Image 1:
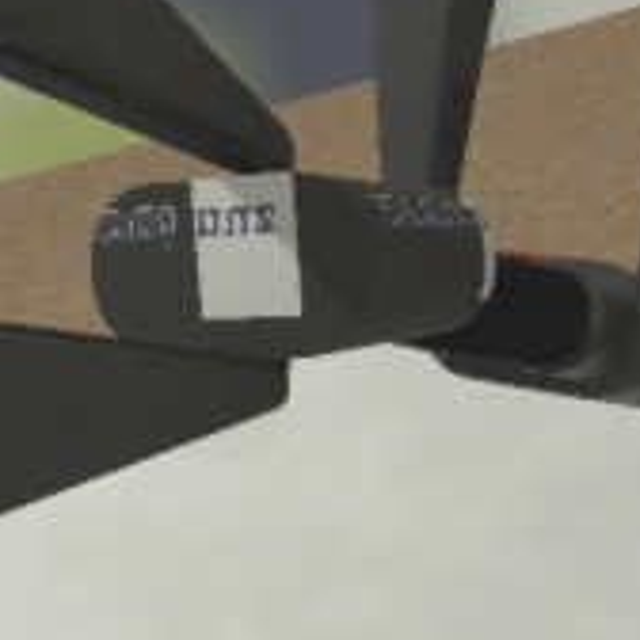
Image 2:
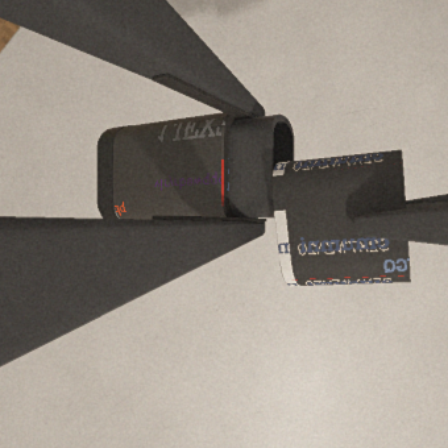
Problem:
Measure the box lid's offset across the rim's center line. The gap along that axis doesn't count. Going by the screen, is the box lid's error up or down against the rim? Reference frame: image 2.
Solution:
The error is down on the screen.
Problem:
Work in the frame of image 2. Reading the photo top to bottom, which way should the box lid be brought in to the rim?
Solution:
Toward the top
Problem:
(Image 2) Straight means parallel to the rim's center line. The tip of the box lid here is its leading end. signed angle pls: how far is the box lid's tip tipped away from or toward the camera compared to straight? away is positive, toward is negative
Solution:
-10.3°
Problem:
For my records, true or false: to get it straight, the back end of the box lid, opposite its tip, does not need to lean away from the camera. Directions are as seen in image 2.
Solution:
True
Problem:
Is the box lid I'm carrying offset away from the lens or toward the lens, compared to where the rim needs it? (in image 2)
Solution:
It's offset toward the lens.
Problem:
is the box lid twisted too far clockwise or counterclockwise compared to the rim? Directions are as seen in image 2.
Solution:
counterclockwise
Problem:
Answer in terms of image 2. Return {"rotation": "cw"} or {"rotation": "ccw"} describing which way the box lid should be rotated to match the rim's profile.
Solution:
{"rotation": "cw"}
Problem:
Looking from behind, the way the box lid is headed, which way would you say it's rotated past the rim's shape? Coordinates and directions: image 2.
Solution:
Counterclockwise.
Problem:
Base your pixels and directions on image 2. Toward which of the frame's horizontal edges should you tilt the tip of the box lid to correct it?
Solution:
Toward the top edge
